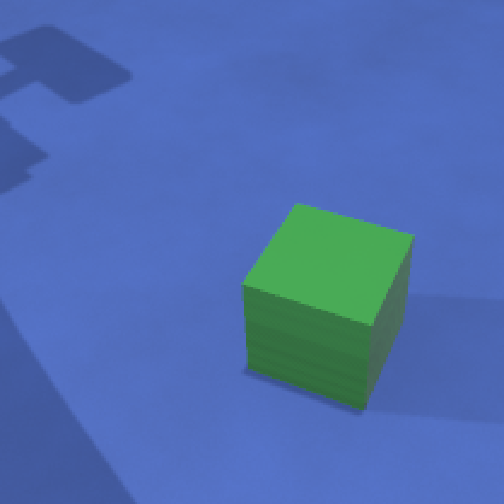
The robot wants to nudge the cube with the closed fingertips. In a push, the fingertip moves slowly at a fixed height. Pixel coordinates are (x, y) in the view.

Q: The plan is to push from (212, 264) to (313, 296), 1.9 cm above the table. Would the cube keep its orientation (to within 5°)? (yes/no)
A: yes

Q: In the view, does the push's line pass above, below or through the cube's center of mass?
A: Through it

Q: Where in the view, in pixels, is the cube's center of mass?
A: (329, 303)

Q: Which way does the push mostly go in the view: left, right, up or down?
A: right
